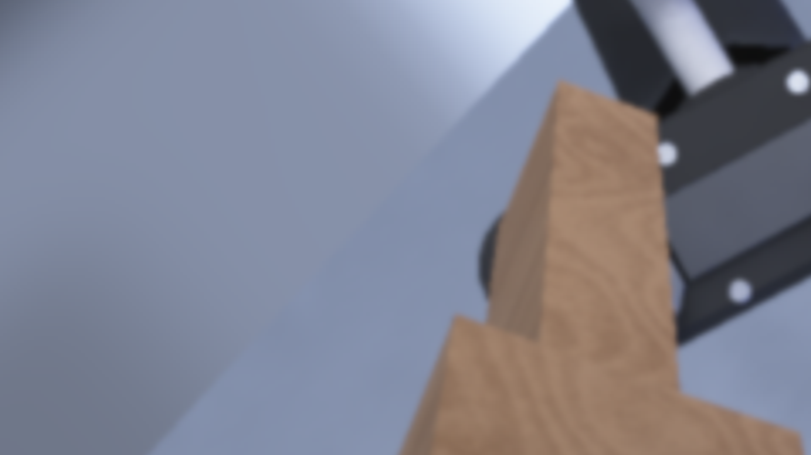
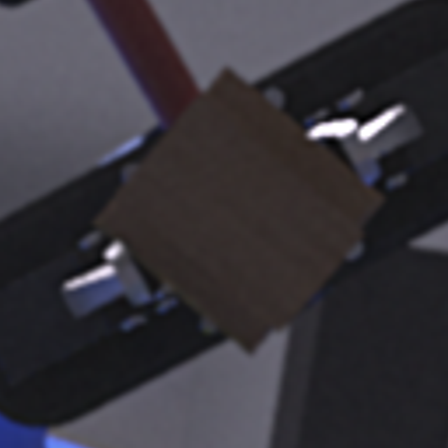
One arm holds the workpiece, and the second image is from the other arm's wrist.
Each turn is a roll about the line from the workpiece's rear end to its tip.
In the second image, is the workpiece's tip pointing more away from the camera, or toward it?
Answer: Toward

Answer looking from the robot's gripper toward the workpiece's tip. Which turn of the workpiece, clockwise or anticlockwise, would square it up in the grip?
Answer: Anticlockwise
